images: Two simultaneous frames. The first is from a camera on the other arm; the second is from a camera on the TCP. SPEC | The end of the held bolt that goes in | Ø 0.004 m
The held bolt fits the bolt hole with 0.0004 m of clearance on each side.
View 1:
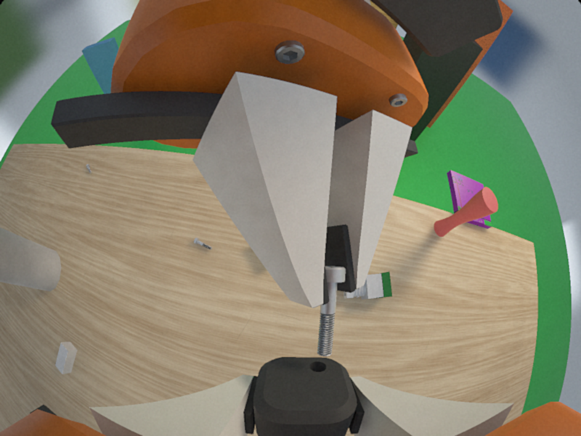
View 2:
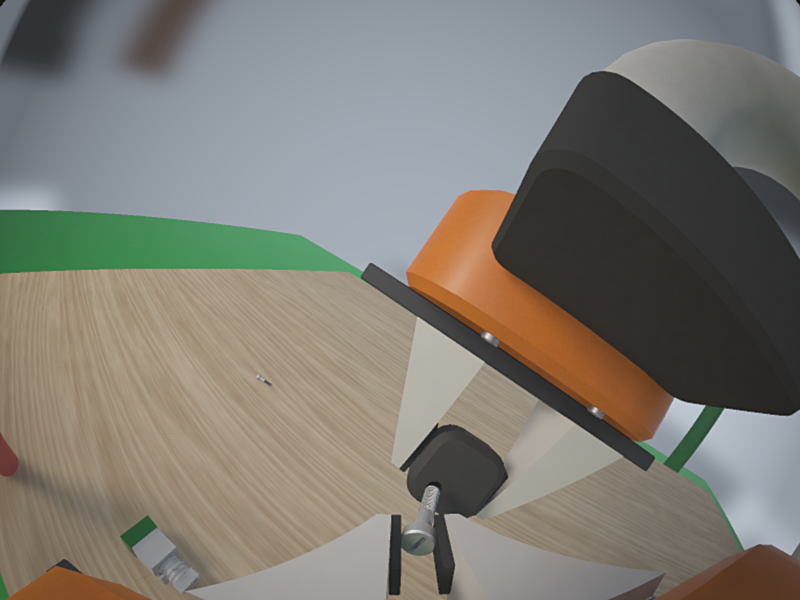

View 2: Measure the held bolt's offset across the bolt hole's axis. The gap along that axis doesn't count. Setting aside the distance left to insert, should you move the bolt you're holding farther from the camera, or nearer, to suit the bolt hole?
Farther

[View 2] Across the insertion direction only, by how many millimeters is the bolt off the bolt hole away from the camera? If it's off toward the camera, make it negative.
-1 mm

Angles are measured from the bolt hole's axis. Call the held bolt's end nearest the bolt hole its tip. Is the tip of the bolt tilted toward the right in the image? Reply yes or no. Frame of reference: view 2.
yes

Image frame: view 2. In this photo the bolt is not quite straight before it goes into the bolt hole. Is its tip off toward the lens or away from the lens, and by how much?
Toward the lens, 10°
